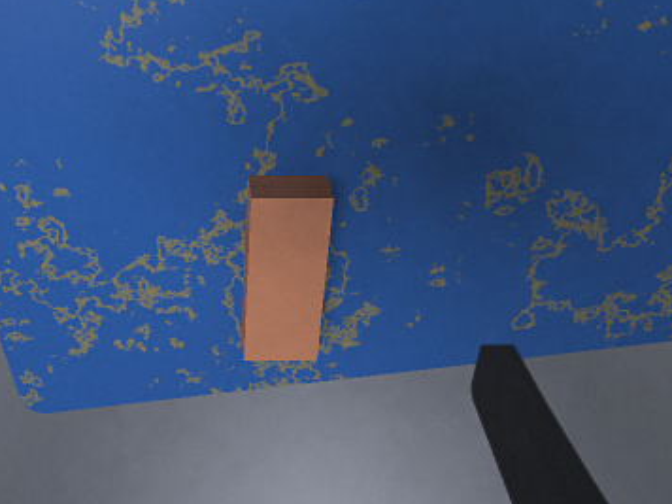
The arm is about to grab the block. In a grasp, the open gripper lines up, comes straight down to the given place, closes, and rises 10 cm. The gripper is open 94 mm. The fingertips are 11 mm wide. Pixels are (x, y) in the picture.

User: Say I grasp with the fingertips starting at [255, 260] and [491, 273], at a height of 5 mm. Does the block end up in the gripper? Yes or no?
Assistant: No
